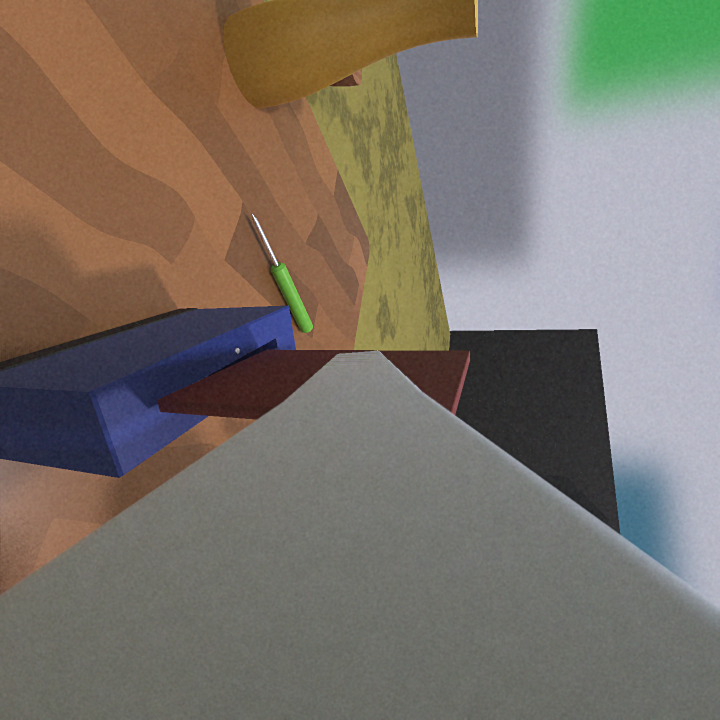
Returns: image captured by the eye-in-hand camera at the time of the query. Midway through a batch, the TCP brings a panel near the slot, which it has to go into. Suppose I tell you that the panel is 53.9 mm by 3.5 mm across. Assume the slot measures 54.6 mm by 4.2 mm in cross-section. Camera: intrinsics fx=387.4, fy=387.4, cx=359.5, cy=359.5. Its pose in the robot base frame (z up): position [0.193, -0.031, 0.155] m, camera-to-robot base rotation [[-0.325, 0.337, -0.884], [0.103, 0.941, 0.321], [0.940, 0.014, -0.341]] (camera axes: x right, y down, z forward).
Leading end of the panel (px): (222, 375)
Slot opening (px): (239, 364)
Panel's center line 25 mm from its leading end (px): (288, 377)
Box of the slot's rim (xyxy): [184, 338, 278, 402]
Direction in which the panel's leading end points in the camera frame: [-0.94, -0.01, 0.34]
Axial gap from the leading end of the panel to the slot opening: 3 mm
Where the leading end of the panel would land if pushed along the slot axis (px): (215, 374)
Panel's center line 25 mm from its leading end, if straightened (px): (288, 377)
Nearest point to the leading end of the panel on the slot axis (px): (246, 365)
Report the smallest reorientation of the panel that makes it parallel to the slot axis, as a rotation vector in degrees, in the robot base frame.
[0, 0, 0]
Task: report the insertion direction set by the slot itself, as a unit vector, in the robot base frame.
[0.00, 0.00, -1.00]
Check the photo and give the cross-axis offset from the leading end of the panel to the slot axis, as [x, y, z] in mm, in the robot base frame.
[-13.2, 1.3, 0.0]
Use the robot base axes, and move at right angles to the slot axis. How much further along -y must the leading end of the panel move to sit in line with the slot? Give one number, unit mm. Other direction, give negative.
-1
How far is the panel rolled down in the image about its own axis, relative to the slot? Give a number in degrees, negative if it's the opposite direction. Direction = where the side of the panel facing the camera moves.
-4
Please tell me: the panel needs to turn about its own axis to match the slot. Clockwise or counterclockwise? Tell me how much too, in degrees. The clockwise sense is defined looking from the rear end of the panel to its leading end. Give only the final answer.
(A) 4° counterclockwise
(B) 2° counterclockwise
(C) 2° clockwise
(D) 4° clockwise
A
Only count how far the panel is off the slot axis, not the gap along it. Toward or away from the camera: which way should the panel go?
Away from the camera
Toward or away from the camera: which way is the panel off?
Toward the camera
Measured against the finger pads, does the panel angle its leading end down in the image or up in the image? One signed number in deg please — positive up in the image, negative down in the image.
0
